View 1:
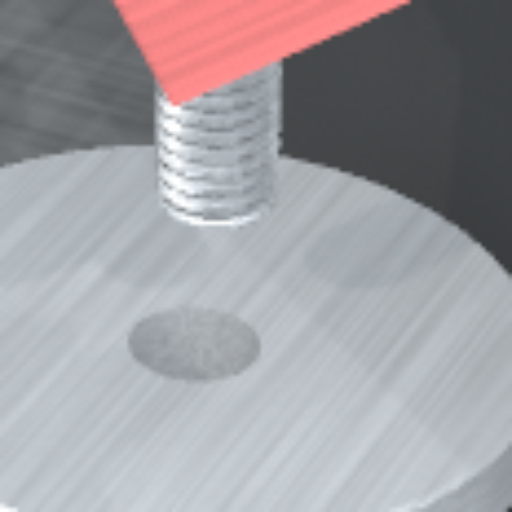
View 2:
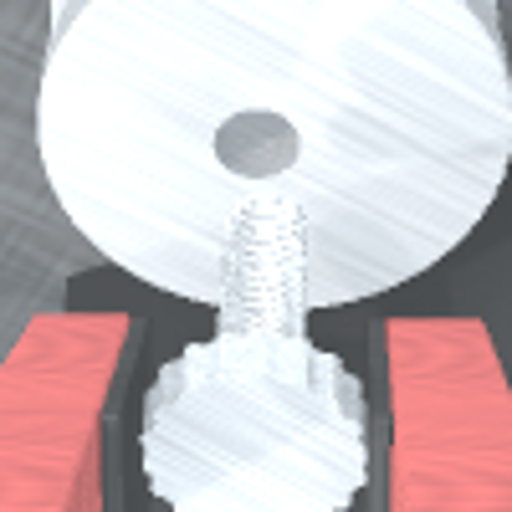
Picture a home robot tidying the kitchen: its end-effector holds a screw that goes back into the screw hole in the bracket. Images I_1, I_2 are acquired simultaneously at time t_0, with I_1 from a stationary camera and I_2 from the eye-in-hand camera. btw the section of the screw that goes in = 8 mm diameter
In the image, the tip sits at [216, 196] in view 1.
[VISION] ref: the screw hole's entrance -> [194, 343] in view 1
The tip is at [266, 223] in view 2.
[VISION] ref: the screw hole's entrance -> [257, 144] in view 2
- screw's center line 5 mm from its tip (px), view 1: [217, 130]
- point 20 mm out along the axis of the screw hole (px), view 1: [208, 76]
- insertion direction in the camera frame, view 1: [-0.03, 0.83, 0.56]
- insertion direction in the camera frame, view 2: [-0.02, -0.73, 0.69]
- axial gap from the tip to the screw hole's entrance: 10.7 mm
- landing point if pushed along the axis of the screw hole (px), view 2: [265, 152]
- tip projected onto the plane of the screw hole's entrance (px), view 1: [208, 335]
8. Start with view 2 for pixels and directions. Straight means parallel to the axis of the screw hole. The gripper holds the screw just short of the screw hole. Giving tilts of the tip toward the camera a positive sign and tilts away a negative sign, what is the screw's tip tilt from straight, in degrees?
-2°
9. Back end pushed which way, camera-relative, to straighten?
Away from the camera.
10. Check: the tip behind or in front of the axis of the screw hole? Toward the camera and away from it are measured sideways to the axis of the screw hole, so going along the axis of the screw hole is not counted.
behind
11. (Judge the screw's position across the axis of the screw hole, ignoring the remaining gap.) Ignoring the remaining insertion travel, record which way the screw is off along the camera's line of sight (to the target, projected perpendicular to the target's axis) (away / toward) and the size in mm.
Away, 1.0 mm
